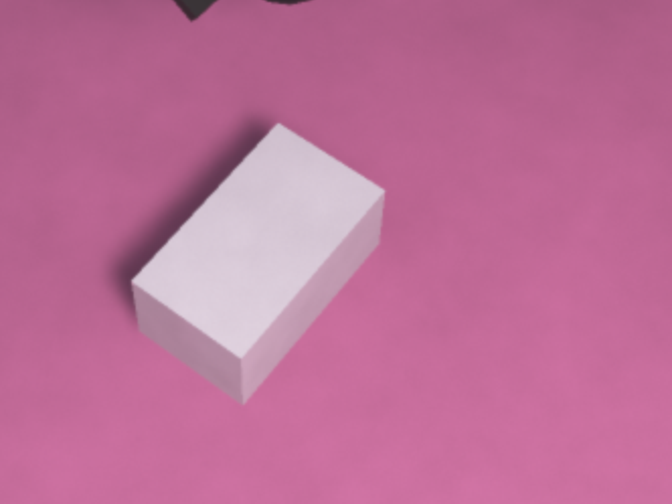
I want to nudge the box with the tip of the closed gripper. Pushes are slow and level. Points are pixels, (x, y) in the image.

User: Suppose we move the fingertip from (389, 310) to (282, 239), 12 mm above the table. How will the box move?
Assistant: It slides, and turns counterclockwise by about 25° (seen from above).
